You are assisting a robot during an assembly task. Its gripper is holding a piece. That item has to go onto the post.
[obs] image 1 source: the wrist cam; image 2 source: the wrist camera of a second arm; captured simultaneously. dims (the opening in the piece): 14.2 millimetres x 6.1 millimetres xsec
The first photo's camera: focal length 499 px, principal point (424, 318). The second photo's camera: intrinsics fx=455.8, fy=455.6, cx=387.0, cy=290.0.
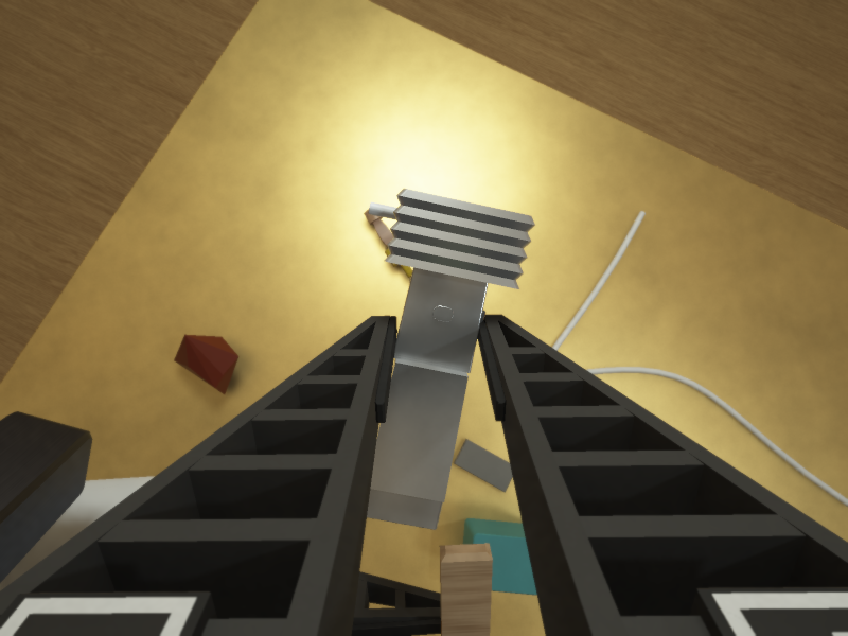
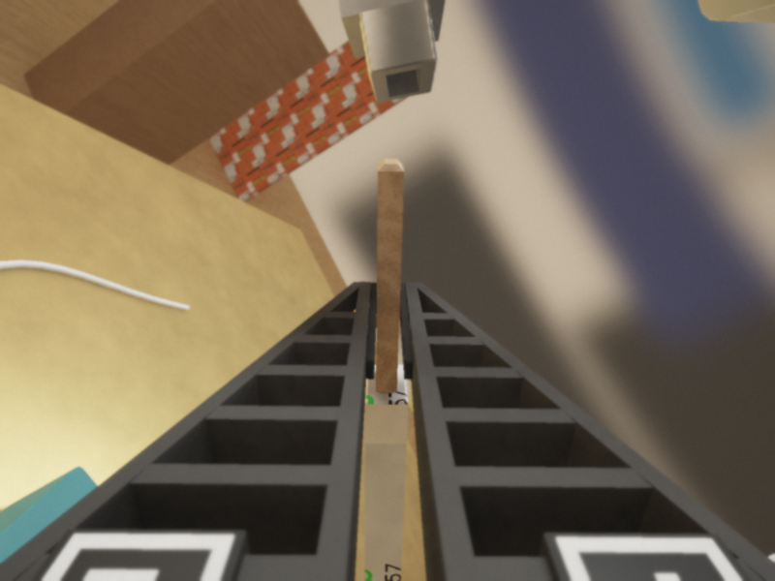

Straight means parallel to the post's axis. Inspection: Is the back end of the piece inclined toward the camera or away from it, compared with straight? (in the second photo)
The back end is inclined 13.5° away from the camera.

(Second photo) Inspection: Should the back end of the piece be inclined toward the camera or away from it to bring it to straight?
The back end should be inclined 13.5° toward the camera.

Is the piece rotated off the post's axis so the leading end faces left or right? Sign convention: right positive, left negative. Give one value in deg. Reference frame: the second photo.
11.4

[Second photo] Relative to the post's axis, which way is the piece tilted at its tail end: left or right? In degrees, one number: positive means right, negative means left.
-11.4

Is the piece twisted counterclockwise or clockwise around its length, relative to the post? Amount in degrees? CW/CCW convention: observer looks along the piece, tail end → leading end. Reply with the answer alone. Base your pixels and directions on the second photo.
clockwise, 2.0 deg

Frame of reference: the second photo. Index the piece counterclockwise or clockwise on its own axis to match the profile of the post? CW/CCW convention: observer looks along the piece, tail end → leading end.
counterclockwise

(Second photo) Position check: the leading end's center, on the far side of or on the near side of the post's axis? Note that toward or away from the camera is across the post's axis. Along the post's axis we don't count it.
near side
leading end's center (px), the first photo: (398, 510)
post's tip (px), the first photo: (465, 548)
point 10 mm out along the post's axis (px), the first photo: (466, 519)
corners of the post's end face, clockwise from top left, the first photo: (445, 545), (485, 543), (486, 552), (445, 553)
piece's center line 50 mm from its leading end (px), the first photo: (439, 321)
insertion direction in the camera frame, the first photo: [0.02, 0.93, 0.37]
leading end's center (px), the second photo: (403, 84)
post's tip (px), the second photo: (390, 161)
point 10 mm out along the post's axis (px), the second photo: (391, 115)
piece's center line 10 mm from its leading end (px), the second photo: (394, 27)
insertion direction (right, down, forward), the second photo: [-0.02, 0.93, 0.37]
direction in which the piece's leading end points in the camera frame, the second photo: [0.18, 0.97, 0.14]
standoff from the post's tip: 15.8 mm
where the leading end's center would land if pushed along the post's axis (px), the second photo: (401, 171)
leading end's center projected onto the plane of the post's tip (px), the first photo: (400, 557)

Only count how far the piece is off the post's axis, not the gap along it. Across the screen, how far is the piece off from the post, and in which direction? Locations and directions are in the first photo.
17.5 mm to the left
